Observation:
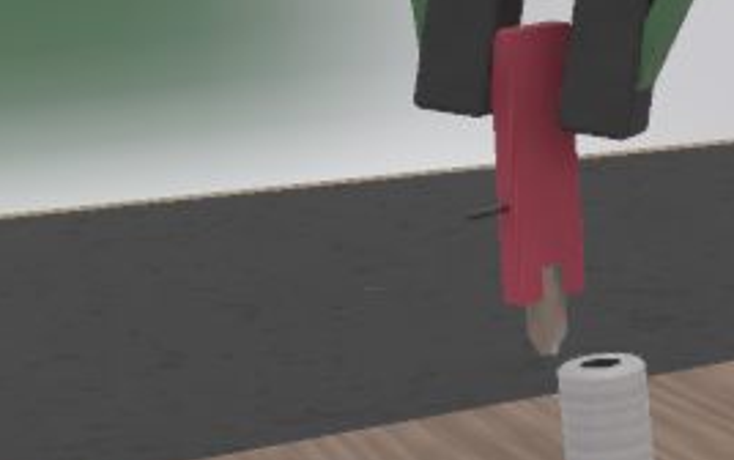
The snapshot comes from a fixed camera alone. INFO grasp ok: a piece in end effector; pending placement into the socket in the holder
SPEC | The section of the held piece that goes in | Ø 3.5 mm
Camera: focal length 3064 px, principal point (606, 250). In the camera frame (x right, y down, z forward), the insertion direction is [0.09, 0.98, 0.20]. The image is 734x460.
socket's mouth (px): (600, 363)
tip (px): (548, 352)
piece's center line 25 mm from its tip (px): (531, 74)
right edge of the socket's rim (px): (622, 361)
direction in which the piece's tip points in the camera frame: [0.05, 0.98, 0.21]
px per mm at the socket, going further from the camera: 2.7
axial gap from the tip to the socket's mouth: 2 mm
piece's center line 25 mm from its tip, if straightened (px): (521, 74)
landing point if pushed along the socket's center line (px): (550, 370)
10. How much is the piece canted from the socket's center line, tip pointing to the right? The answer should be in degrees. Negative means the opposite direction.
-2
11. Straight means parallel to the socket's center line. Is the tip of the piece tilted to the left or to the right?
The tip is tilted to the left.
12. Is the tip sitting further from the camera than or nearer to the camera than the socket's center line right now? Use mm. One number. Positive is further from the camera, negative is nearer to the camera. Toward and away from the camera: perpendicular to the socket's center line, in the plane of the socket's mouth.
-1
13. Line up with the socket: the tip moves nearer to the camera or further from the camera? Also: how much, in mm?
further, 1 mm
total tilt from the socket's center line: 2°
